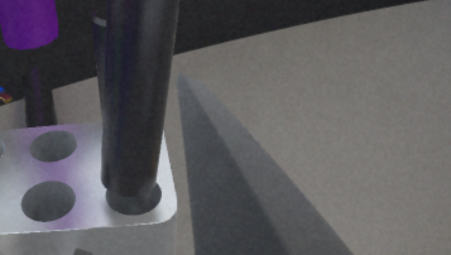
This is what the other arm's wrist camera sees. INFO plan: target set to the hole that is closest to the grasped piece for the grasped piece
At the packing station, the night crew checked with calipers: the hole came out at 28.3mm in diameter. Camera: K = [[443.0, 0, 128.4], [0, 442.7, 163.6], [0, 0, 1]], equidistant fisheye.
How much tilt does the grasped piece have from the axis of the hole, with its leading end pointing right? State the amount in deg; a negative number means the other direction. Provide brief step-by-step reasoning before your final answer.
Leading end at [128, 180]
50 mm back along its center line: [135, 93]
If it were straight, that would be at [122, 96]
The difference has a component of 13.4 px right
At about 2.36 px/mm, that's 13.4 / 2.36 = 5.7 mm
Its upper end leans asin(5.7 / 50) = 7° that way, so its leading end points left
So: -7
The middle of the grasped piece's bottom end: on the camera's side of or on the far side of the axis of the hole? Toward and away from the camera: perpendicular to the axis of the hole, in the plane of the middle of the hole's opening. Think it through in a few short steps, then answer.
Leading end at [128, 180], hole at [133, 194]
Gap along the axis ≈ 6.7 mm
Pushed straight in, it lands at [128, 190]
Its miss has a component of 4.1 px away from the camera
Scale that way ≈ 1.43 px/mm
Offset = 4.1 / 1.43 = 2.9 mm
So: Far side
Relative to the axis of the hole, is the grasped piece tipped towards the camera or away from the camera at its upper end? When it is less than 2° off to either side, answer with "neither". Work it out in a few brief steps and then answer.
Leading end at [128, 180]
50 mm back along its center line: [135, 93]
If it were straight, that would be at [122, 96]
The difference has a component of 3.3 px away from the camera
At about 1.3 px/mm, that's 3.3 / 1.3 = 2.5 mm
Its upper end leans asin(2.5 / 50) = 3° that way, so its leading end points towards the camera
So: Away
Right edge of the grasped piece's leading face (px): [151, 181]
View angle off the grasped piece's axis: 49°
